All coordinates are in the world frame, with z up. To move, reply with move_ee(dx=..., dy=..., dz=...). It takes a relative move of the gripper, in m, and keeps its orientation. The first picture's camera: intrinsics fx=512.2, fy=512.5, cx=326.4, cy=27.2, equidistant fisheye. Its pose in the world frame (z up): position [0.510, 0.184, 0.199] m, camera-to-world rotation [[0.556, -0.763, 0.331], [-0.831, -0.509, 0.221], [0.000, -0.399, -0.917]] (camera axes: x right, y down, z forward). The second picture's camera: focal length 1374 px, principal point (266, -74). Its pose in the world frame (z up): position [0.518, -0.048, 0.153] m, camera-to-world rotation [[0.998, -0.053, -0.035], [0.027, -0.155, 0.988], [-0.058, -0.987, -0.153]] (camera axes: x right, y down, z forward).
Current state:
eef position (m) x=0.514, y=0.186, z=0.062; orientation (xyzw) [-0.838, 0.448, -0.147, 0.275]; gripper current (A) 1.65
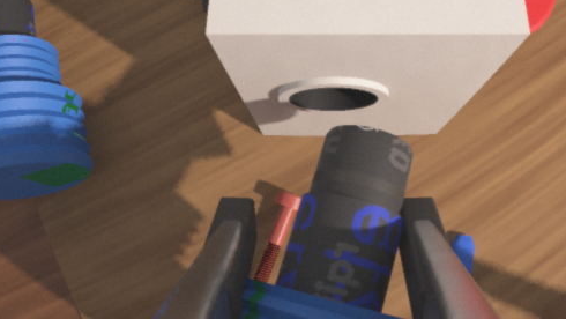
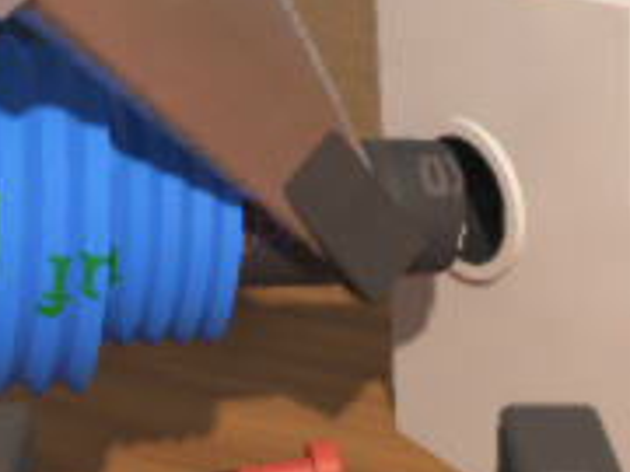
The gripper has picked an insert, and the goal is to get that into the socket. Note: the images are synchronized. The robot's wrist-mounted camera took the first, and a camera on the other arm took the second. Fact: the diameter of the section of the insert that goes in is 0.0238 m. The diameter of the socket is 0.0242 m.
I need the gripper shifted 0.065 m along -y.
move_ee(dx=0.000, dy=-0.065, dz=0.000)
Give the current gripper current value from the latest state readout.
1.65 A
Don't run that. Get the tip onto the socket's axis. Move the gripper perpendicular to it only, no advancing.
move_ee(dx=-0.005, dy=0.008, dz=-0.005)
